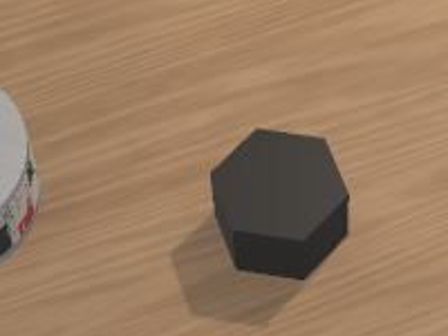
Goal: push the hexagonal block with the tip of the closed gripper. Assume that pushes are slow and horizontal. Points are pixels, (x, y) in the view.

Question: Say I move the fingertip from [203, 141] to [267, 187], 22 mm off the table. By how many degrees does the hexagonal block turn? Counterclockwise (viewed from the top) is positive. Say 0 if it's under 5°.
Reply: 0

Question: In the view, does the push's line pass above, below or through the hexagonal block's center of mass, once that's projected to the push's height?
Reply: Through it

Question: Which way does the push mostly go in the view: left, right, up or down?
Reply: right
